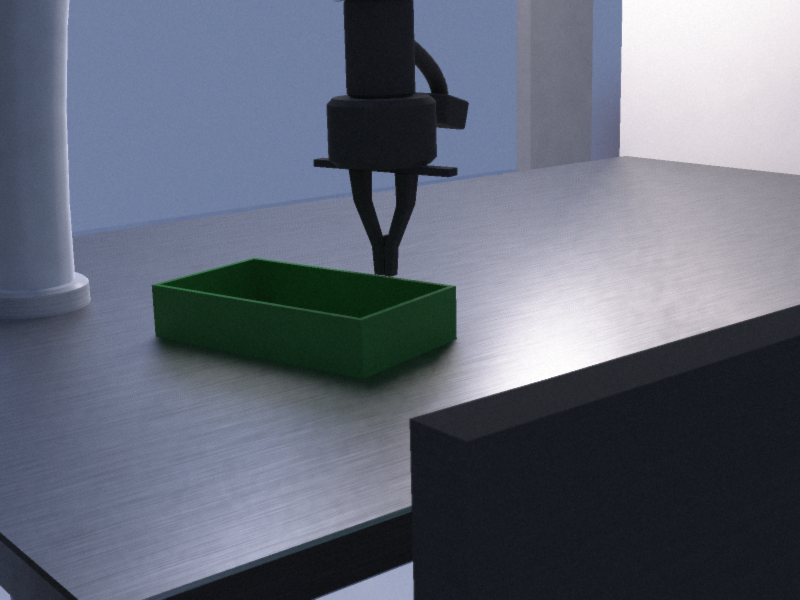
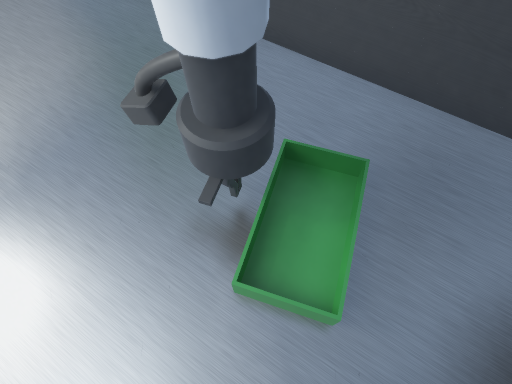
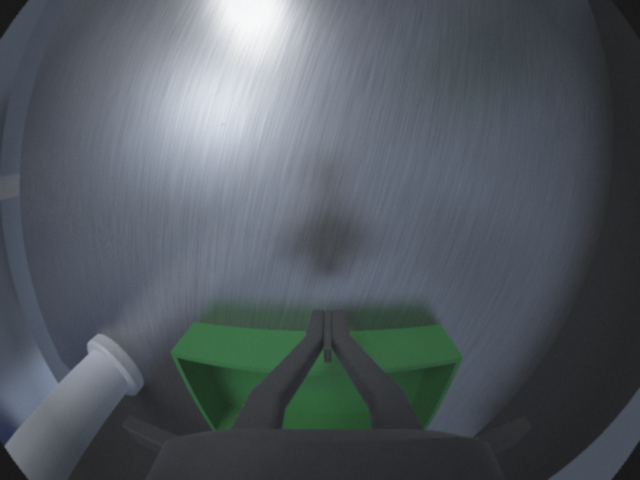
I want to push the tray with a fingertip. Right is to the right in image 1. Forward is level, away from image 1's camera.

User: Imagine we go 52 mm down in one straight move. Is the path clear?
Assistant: No.
